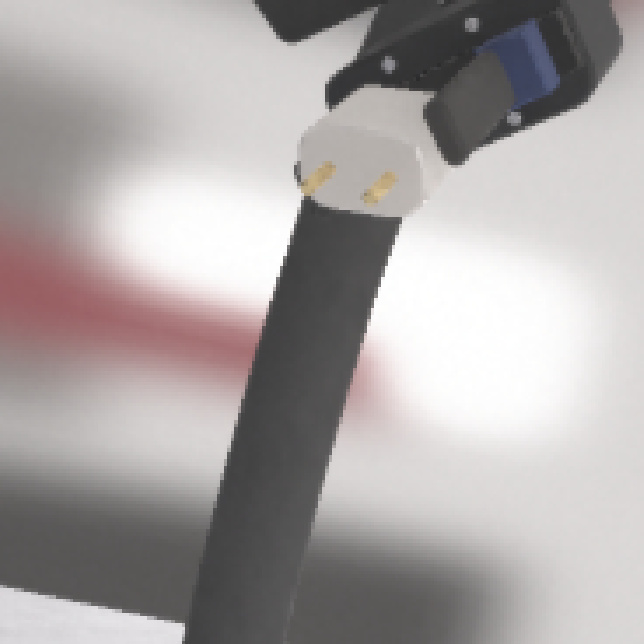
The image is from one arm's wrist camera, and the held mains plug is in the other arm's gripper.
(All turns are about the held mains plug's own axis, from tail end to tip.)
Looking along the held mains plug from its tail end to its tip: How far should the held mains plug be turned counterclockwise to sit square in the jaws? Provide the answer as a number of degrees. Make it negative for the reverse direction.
-29.4

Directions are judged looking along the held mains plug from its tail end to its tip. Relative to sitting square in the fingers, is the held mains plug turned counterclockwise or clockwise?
Counterclockwise
